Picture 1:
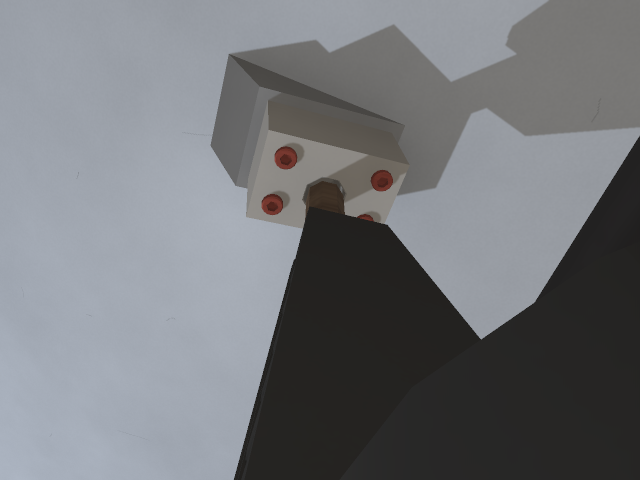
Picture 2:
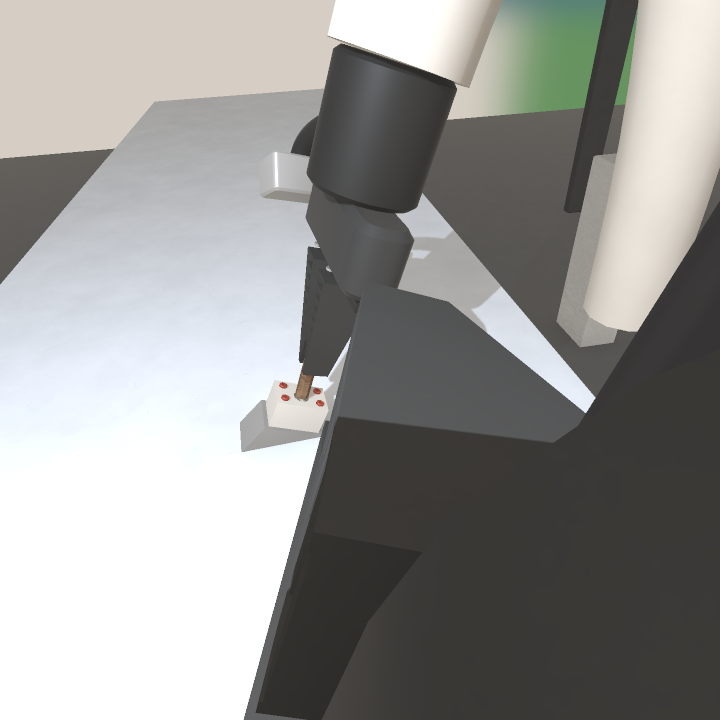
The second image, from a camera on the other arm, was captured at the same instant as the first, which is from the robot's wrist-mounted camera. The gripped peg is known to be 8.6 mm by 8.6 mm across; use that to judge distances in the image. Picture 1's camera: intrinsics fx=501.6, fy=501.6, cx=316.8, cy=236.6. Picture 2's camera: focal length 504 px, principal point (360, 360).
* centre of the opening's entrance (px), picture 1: (324, 196)
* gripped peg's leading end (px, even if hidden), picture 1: (324, 196)
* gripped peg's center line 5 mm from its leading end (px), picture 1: (324, 206)
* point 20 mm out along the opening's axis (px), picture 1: (333, 241)
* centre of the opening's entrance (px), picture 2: (301, 396)
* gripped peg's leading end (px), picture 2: (301, 395)
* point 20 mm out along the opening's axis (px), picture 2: (311, 373)
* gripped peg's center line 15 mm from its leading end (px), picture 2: (306, 378)
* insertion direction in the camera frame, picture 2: [-0.37, 0.80, 0.48]
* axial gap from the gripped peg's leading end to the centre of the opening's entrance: 0.6 mm
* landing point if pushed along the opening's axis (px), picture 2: (301, 396)
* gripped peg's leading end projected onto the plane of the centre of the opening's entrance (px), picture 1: (324, 195)
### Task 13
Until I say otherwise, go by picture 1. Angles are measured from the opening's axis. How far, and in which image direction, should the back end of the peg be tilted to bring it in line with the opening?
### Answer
5° to the right
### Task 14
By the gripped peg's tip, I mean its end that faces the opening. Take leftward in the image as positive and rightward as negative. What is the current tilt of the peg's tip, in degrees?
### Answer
-5°
